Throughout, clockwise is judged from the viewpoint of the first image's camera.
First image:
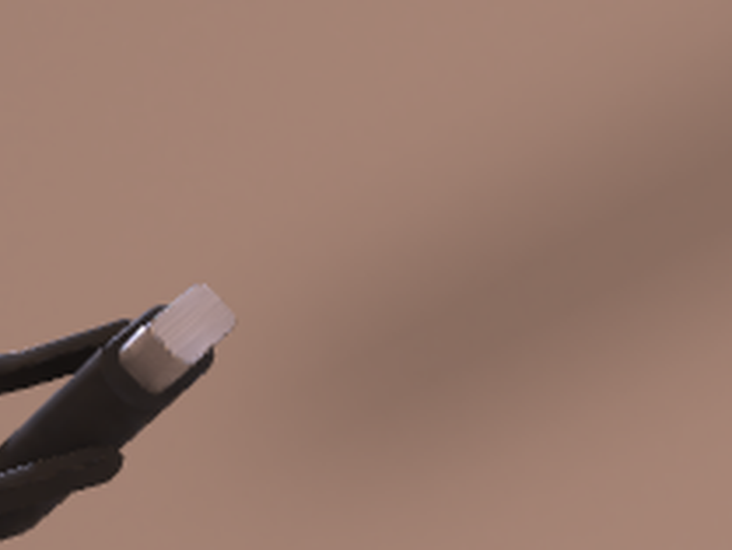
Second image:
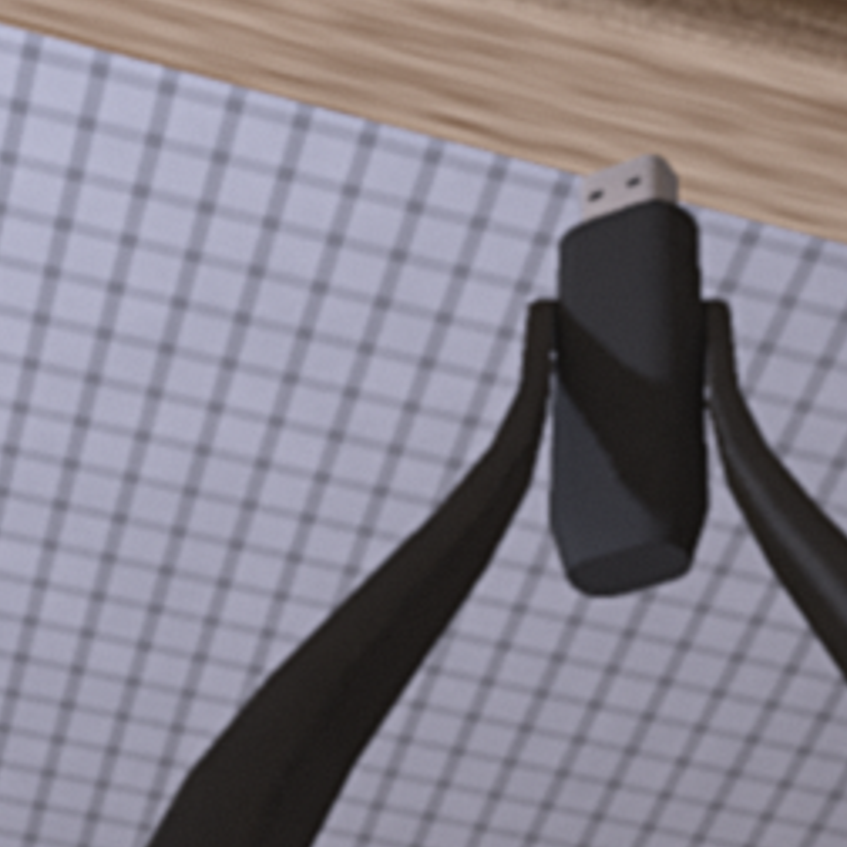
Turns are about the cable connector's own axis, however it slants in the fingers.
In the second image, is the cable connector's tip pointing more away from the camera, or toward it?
away
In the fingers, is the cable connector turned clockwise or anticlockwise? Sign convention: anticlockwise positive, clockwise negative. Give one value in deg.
-28.0
